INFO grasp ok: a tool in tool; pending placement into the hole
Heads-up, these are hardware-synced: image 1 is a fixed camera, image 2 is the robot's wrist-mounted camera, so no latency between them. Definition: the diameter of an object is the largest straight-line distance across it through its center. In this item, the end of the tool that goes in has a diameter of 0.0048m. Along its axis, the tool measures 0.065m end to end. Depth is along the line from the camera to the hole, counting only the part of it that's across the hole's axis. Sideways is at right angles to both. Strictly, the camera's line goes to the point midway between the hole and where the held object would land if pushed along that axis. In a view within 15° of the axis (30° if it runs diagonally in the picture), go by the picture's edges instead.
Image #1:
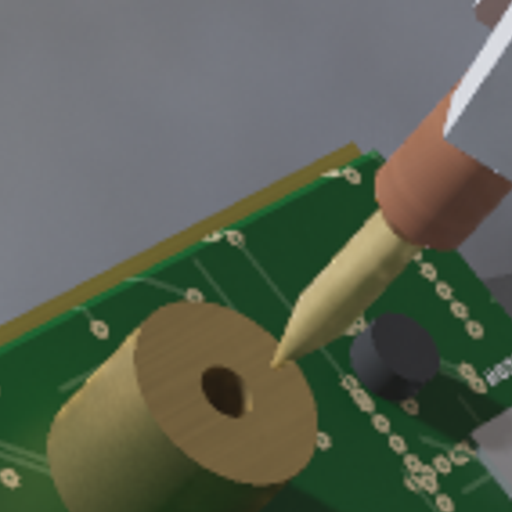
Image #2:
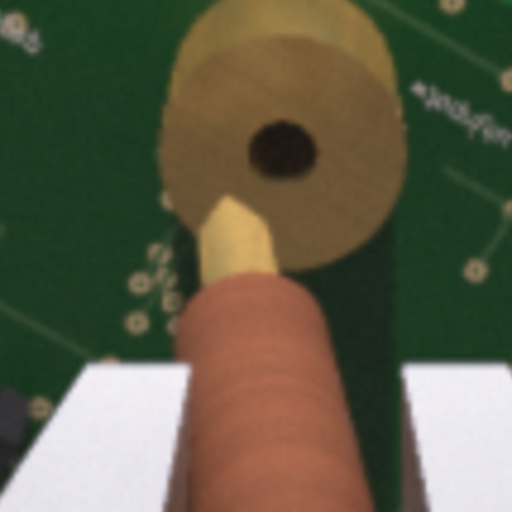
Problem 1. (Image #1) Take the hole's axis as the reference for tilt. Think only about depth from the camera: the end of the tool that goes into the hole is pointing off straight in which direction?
Toward the camera

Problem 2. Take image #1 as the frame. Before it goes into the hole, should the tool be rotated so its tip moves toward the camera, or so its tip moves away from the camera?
It should be rotated so its tip moves away from the camera.

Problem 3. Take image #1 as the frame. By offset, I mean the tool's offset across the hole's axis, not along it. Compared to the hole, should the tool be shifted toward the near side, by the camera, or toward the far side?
Toward the far side, 3.6 mm.

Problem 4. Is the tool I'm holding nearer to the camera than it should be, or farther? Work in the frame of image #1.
It's nearer than it should be.
